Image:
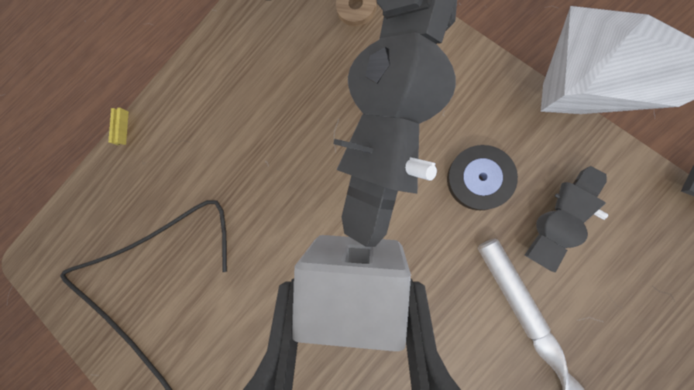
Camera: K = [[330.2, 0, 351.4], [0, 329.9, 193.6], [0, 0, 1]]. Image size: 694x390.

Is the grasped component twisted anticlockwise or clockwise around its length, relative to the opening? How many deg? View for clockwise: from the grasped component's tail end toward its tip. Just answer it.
42° anticlockwise

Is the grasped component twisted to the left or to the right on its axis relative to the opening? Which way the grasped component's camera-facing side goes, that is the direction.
Right

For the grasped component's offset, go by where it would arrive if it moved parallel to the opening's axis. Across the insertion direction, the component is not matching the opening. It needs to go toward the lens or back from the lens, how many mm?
Toward the lens, 1.6 mm.

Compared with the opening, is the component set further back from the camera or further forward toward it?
Further back

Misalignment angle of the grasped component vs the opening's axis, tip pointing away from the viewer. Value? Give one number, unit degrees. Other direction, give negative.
1
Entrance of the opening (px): (358, 253)
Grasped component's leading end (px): (359, 240)
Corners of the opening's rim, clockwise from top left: (349, 245), (370, 246), (369, 263), (343, 261)
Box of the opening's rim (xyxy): [343, 245, 370, 263]
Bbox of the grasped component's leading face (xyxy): [343, 233, 375, 246]
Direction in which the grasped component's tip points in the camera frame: [-0.23, 0.96, 0.14]
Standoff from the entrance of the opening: 0.30 cm
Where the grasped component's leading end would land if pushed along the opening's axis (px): (358, 251)
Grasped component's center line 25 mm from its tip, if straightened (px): (365, 139)
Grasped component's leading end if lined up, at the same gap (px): (359, 241)
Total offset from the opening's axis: 0.16 cm
